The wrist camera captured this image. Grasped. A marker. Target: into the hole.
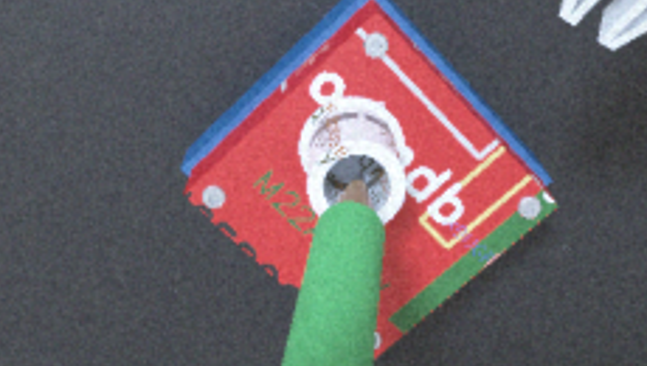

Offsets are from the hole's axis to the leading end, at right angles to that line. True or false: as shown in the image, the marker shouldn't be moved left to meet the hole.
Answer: False

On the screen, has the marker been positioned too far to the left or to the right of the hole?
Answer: It has been positioned too far to the right.

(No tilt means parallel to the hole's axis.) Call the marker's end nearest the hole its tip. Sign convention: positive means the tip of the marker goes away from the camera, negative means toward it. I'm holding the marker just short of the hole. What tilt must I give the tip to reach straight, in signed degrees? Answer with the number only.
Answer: 1.8

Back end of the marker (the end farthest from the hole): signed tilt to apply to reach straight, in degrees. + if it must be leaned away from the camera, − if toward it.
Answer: -1.8°

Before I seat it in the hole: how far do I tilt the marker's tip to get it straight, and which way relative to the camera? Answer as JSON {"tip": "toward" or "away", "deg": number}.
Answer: {"tip": "away", "deg": 1.8}

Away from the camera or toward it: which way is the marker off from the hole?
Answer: toward

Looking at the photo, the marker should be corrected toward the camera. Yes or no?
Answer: No

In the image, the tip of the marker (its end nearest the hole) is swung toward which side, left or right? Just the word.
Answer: right

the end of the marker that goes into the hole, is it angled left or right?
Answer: right

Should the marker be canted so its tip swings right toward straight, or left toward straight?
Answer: Left
